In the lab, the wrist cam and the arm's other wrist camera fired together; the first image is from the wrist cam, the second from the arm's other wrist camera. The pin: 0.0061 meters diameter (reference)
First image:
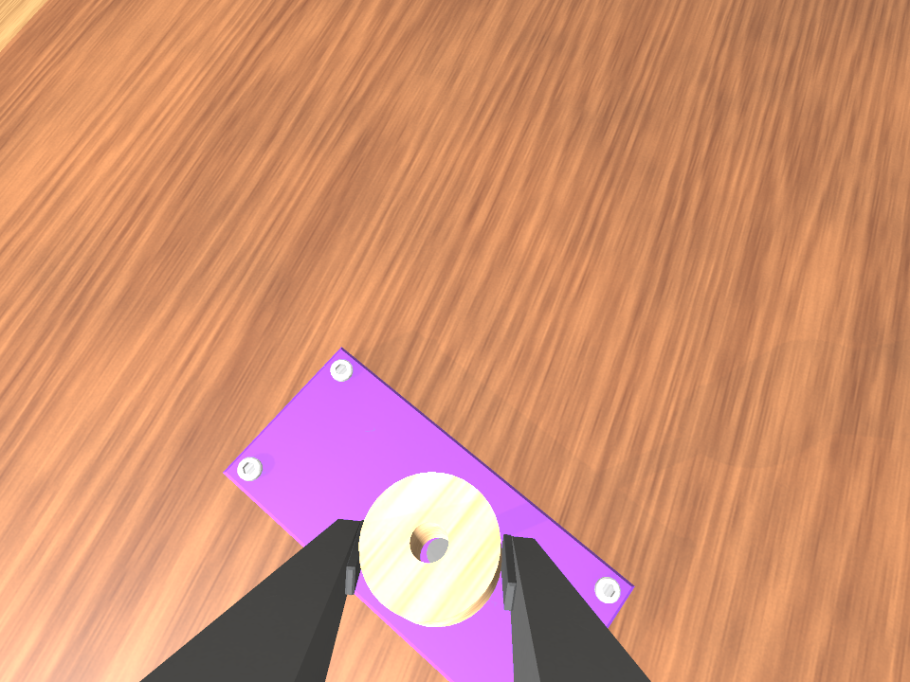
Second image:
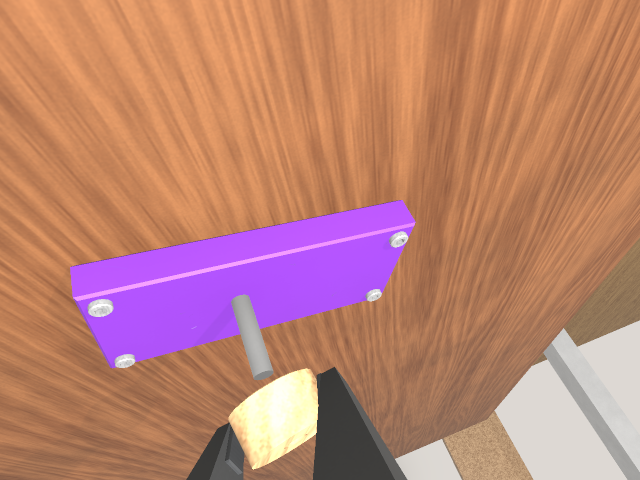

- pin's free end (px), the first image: [440, 552]
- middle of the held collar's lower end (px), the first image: [437, 555]
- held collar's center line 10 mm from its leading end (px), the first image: [432, 546]
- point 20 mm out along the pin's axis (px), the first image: [441, 552]
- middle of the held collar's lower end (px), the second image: [270, 394]
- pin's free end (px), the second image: [263, 375]
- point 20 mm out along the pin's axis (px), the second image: [284, 443]
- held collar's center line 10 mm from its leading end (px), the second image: [287, 426]
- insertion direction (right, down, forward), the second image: [-0.34, -0.78, 0.53]
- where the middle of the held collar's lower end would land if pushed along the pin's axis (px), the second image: [264, 374]
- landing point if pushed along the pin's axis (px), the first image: [437, 555]
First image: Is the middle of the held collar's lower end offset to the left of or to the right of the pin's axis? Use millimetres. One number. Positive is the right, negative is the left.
-1
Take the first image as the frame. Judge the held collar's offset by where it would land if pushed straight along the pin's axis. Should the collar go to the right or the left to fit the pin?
It should go to the right.
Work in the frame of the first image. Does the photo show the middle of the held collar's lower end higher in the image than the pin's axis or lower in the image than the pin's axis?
lower
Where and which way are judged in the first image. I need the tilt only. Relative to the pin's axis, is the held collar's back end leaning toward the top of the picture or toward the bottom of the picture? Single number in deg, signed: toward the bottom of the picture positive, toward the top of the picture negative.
-10
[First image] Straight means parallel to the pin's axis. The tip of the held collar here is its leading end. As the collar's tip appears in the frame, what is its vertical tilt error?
Tip tilted down
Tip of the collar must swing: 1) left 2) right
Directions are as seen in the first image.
1
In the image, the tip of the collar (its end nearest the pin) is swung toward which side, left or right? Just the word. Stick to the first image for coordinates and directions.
right
